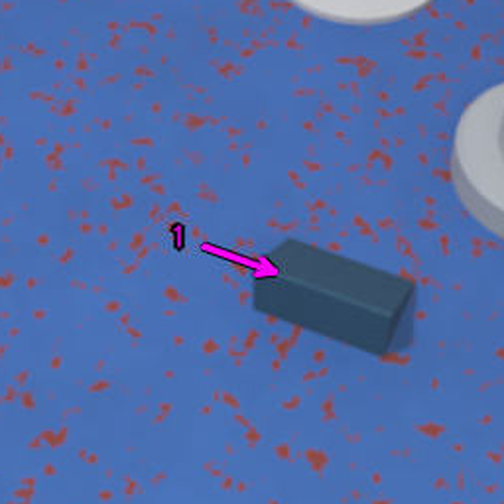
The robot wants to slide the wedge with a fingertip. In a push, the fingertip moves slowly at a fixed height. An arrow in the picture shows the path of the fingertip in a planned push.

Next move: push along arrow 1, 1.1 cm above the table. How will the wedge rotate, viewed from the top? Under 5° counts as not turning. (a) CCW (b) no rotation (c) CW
b
